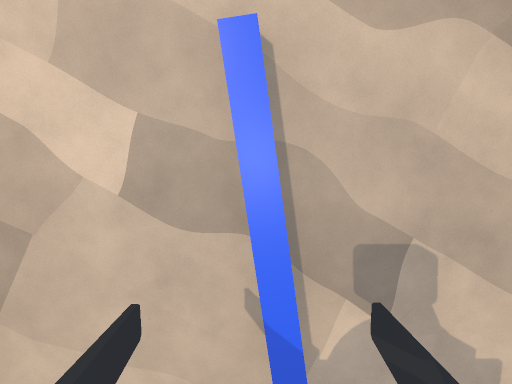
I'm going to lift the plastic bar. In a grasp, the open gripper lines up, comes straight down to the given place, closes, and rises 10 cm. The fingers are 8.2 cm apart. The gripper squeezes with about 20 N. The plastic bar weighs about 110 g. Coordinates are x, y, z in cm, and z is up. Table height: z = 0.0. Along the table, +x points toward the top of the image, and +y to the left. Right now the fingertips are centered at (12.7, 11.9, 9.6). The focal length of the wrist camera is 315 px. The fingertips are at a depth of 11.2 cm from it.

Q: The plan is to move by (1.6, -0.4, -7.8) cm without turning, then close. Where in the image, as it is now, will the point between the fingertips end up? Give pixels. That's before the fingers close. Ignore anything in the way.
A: (262, 222)

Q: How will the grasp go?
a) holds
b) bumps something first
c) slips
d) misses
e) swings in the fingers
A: a

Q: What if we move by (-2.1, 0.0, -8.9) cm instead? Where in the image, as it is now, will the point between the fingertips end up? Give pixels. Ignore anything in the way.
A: (254, 274)

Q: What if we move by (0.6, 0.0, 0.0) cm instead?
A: (255, 302)

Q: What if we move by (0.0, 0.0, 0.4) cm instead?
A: (255, 324)
